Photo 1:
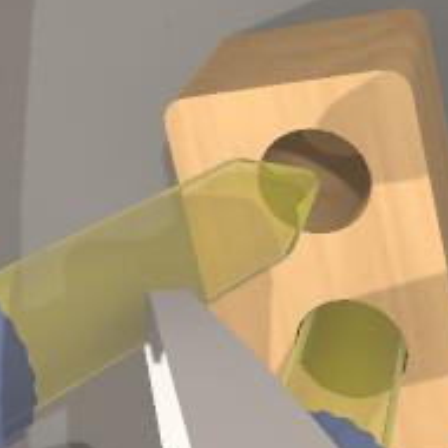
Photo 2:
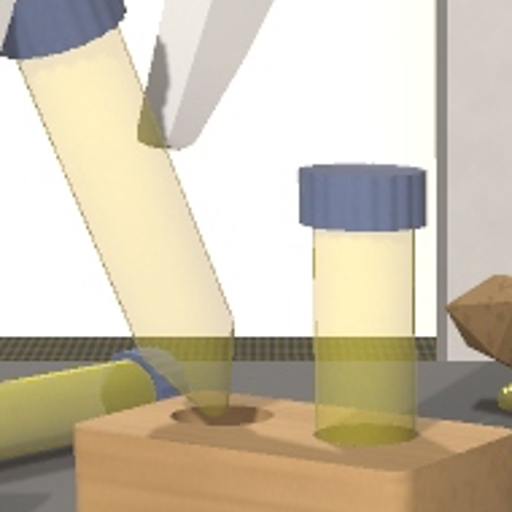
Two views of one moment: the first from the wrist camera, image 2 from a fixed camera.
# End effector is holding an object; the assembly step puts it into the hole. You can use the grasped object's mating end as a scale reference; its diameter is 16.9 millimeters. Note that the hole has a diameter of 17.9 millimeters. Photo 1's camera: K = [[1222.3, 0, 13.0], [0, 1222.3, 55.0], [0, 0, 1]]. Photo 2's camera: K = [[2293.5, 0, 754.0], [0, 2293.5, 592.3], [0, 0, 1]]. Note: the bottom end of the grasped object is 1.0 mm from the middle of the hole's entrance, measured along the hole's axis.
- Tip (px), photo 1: (307, 181)
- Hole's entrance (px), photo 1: (313, 181)
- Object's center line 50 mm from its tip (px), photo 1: (96, 296)
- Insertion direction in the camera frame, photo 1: [0.36, -0.28, 0.89]
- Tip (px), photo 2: (217, 410)
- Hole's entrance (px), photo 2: (222, 415)
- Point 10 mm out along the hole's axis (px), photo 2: (220, 359)
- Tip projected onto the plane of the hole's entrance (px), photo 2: (217, 415)
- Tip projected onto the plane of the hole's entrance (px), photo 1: (308, 179)
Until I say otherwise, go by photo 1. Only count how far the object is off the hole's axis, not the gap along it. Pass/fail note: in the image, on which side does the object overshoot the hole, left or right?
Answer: Left
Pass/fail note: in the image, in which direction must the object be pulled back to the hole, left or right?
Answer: Right
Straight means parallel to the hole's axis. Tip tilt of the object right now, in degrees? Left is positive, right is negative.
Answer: -23°
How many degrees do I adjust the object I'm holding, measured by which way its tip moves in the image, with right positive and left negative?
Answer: -23°
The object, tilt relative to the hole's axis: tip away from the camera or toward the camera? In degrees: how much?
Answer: Toward, 8°
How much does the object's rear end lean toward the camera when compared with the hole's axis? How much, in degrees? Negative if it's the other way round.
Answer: -8
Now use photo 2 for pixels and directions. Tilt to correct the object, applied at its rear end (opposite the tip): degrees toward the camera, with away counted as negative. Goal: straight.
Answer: -17°
